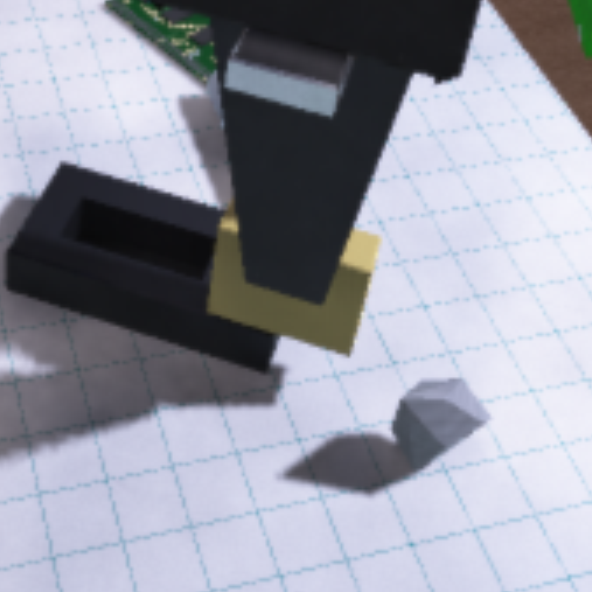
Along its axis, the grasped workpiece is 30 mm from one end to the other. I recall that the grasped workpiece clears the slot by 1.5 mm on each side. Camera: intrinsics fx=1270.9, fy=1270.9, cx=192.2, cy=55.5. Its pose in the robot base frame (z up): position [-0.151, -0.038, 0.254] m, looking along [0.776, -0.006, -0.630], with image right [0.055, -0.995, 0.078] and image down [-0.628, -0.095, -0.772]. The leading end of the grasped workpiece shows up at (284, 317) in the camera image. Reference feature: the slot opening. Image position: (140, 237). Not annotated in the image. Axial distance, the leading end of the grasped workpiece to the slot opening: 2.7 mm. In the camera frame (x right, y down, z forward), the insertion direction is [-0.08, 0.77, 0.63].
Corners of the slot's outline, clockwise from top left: (82, 196), (220, 239), (201, 280), (59, 236)
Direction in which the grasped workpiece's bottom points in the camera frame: [-0.08, 0.77, 0.63]
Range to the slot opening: 32.5 cm
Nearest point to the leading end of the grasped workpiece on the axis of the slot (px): (140, 230)
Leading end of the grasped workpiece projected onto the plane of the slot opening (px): (283, 324)

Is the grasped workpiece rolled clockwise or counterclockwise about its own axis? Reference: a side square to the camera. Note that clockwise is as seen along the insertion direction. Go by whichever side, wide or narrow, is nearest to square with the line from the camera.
Clockwise

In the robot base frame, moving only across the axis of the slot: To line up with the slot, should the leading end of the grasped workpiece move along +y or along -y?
+y

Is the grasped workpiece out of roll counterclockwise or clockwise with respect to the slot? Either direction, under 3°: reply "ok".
ok

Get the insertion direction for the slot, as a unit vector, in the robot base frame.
[0.00, 0.00, -1.00]

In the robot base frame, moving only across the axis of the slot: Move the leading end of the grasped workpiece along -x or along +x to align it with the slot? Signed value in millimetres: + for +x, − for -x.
23.4

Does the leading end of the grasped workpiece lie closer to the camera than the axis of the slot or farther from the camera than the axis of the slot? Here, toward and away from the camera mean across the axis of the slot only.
Closer

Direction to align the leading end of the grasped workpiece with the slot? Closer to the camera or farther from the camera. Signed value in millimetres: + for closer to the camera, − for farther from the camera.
-21.4

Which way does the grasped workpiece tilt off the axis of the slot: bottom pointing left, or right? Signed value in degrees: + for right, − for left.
0

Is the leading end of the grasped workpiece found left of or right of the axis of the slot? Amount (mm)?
Right, 37.5 mm

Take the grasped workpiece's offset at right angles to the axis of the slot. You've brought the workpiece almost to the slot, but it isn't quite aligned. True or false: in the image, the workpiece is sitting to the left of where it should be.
False
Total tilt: 0°
